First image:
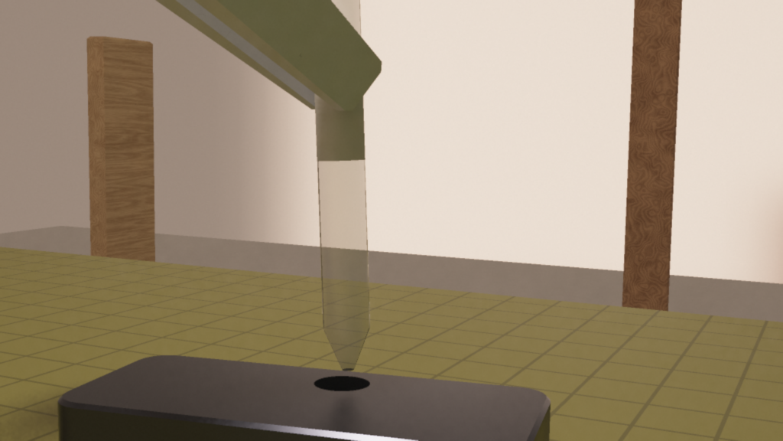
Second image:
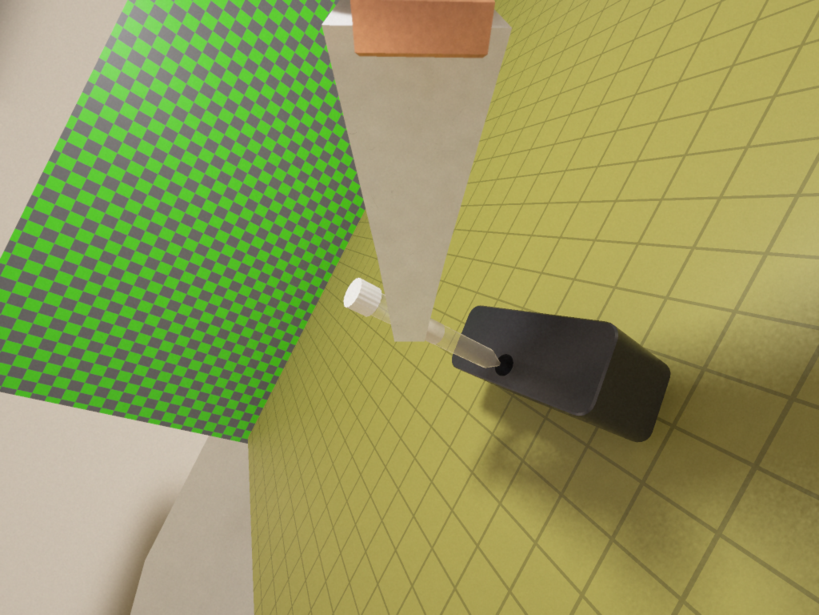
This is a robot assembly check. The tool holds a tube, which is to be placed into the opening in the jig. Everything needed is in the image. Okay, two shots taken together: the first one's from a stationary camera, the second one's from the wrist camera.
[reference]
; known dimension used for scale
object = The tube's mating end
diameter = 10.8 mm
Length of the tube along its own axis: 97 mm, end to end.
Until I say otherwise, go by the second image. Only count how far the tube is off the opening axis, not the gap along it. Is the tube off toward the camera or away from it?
away
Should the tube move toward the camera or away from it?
toward
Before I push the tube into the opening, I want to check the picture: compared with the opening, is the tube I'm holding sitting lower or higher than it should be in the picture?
lower
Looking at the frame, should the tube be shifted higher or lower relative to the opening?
Higher
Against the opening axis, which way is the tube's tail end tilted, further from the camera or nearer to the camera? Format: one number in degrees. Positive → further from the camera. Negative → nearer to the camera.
-3
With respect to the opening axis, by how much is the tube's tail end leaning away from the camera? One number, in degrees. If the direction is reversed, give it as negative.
-3
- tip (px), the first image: (348, 369)
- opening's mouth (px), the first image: (342, 383)
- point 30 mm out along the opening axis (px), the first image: (343, 254)
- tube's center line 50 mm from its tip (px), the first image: (340, 151)
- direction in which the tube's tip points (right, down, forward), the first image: [0.03, 1.00, 0.09]
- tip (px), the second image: (498, 363)
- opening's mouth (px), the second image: (503, 364)
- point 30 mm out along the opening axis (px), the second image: (466, 346)
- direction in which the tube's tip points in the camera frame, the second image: [0.76, 0.39, 0.53]
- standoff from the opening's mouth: 3 mm
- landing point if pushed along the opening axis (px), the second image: (501, 365)
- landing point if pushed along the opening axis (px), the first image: (347, 383)
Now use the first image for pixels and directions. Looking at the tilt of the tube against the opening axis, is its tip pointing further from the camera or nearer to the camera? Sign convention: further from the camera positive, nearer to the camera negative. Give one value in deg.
-1
